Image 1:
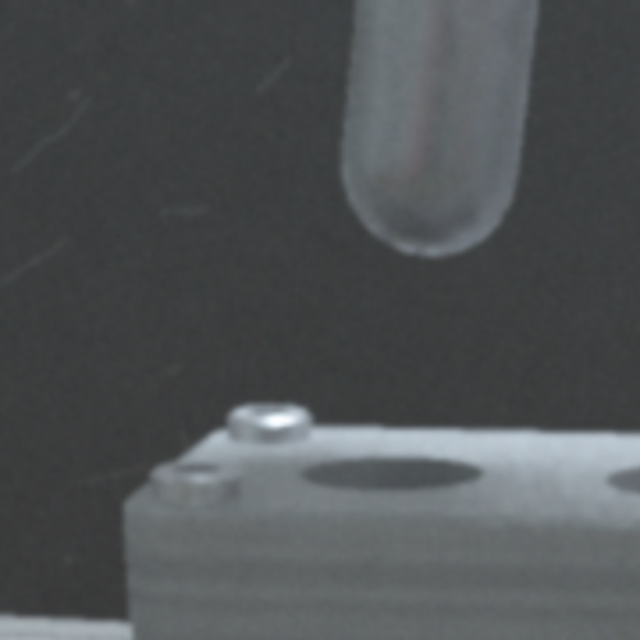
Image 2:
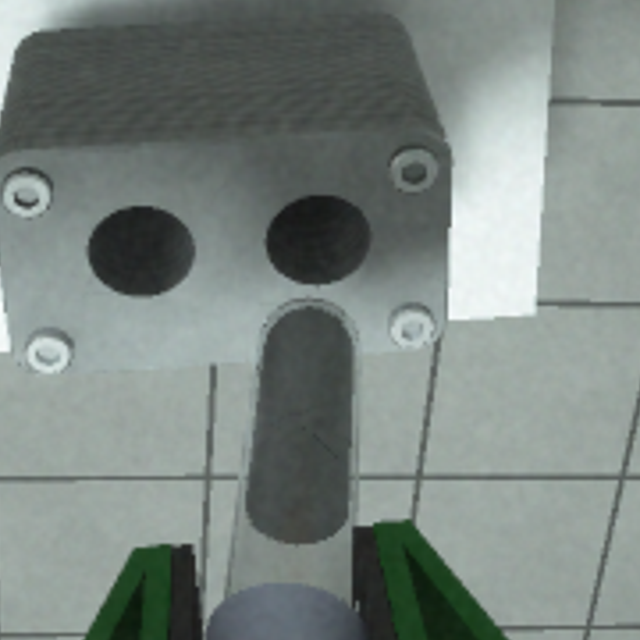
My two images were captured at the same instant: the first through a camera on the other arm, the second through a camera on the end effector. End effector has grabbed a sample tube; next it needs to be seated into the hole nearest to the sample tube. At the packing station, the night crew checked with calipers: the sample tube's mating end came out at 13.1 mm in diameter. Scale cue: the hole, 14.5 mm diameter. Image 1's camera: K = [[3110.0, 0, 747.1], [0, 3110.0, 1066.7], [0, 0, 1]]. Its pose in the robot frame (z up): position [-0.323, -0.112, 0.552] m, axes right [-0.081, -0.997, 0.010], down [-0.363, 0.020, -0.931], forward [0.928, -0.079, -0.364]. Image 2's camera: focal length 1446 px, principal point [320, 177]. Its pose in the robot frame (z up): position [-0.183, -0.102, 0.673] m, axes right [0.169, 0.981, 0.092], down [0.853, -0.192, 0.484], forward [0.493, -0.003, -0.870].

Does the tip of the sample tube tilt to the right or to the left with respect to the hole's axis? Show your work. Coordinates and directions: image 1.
Tip at [419, 252]
10 mm back along its center line: [435, 116]
If it were straight, that would be at [416, 115]
The difference has a component of 19.0 px to the right
At about 13.37 px/mm, that's 19.0 / 13.37 = 1.4 mm
Its rear end leans asin(1.4 / 10) = 8° that way, so its tip points to the left
So: Left
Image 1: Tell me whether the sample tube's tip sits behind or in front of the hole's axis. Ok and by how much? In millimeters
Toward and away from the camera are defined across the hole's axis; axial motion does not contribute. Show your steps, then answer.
Image 1: tip at [419, 252], hole at [392, 473]
Image 2: tip at [311, 318], hole at [318, 240]
Let g be the gap along the axis, d the offset away from image 1's camera, and s the offset to the right in image 1
s ≈ 2.6 mm
In image 1 it looks 16.5 mm out along the axis: 0.98 g + 0.18 d = 16.5
In image 2 it looks 9.5 mm out along the axis: 0.53 g + 0.85 d + 0.04 s = 9.5
Solving: g = 16.7 mm, d = 0.6 mm
So: Behind, 0.6 mm
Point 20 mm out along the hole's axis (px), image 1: [383, 208]
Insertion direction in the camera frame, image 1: [-0.01, 0.93, 0.36]
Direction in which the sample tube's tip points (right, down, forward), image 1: [-0.15, 0.94, 0.32]
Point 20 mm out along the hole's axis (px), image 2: [333, 325]
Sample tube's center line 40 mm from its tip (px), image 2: [292, 559]
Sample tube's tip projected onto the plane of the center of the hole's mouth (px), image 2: [300, 248]
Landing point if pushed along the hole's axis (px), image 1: [425, 471]
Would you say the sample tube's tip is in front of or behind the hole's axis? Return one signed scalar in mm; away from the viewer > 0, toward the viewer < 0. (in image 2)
0.8
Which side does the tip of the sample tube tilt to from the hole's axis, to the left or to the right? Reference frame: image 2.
Right
